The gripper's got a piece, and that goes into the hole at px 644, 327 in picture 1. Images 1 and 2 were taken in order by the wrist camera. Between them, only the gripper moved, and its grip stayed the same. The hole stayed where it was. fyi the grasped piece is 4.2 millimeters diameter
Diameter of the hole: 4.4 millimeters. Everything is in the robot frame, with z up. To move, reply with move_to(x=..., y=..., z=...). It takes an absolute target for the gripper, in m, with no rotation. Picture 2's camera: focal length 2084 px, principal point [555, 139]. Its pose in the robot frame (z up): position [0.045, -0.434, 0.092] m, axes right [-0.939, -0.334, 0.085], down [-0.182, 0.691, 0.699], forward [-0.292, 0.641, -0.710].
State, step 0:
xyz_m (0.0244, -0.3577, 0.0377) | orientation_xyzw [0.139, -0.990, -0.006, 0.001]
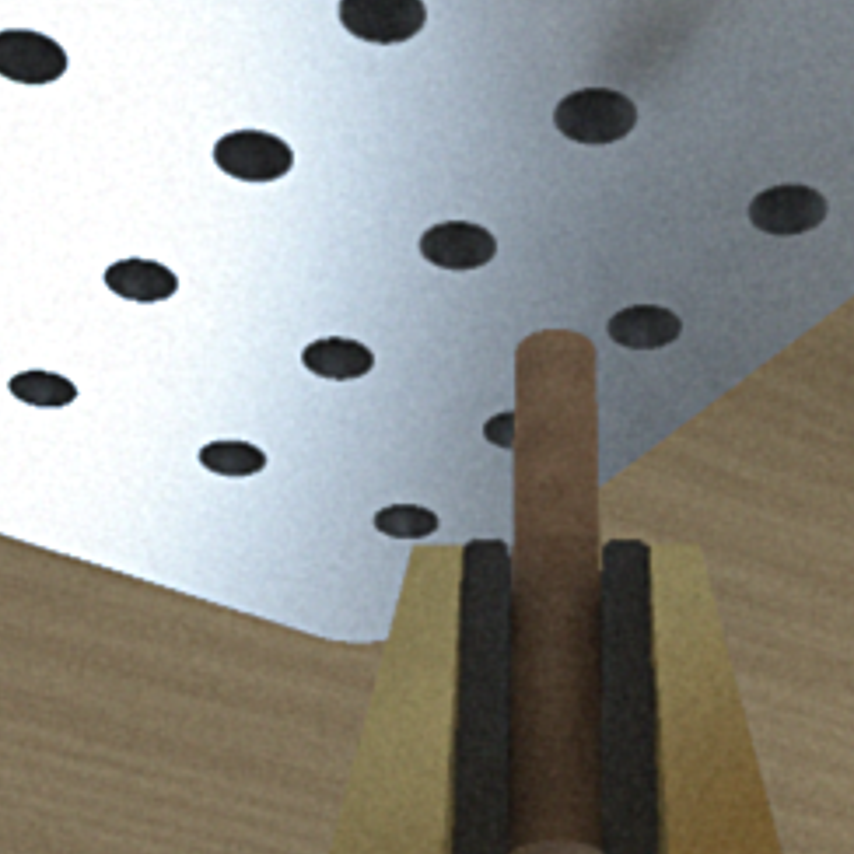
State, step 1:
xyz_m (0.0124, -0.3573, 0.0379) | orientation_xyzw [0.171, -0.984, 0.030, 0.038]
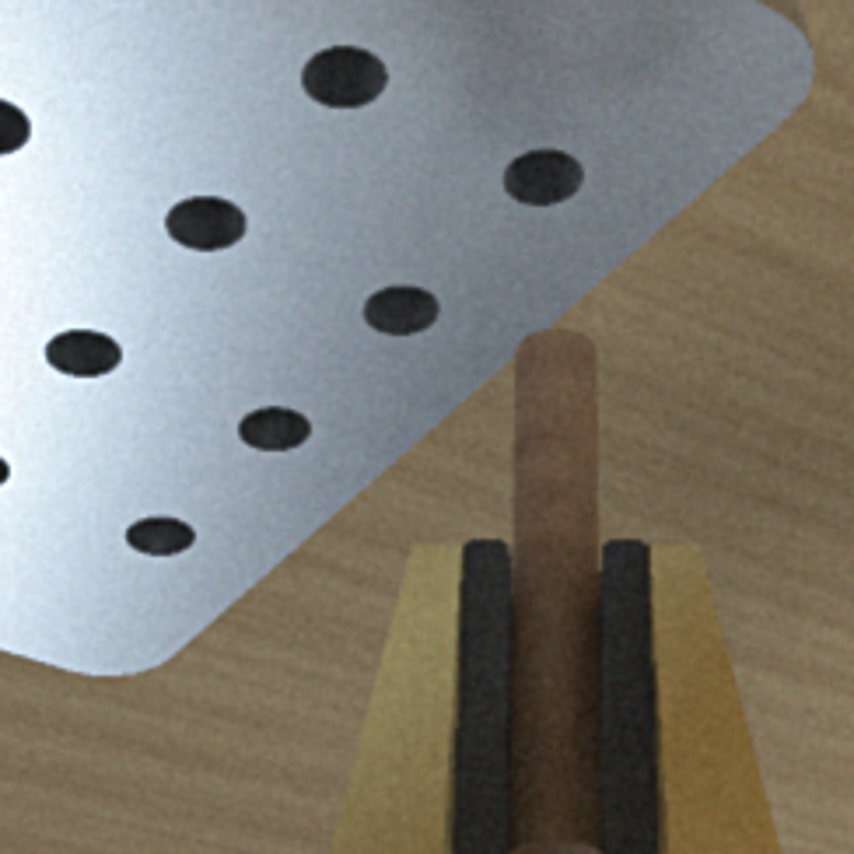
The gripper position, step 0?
(0.0244, -0.3577, 0.0377)

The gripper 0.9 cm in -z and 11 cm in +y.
move_to(x=0.0124, y=-0.2473, z=0.0289)
